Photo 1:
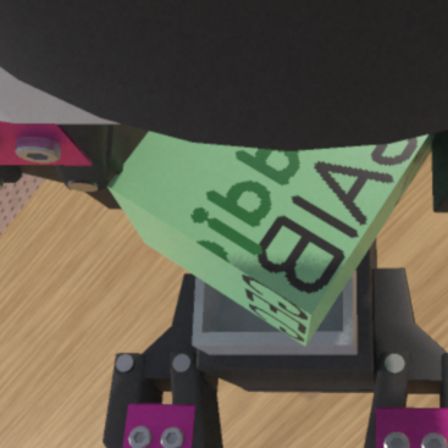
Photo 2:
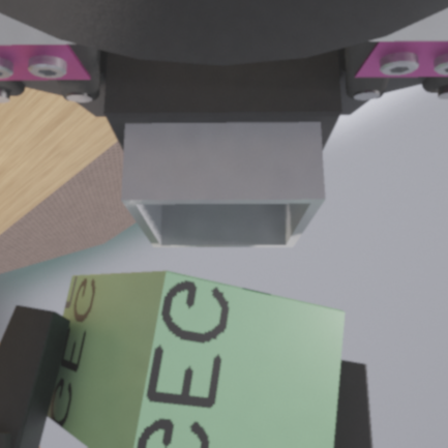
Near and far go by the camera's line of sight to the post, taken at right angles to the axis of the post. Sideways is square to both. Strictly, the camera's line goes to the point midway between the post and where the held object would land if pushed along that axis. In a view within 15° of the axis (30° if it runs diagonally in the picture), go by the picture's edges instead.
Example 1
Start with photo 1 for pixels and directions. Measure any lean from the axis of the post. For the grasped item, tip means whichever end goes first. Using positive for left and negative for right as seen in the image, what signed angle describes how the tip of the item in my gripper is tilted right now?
8°

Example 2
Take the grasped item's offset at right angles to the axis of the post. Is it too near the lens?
No

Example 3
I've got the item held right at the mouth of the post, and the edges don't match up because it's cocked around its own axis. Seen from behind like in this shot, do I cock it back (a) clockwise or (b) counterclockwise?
b

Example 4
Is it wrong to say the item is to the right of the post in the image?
No

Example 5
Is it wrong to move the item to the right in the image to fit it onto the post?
Yes

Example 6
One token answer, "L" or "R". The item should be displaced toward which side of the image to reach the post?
L

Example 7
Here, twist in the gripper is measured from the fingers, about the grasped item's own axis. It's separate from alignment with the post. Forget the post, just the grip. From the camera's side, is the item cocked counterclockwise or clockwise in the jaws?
clockwise
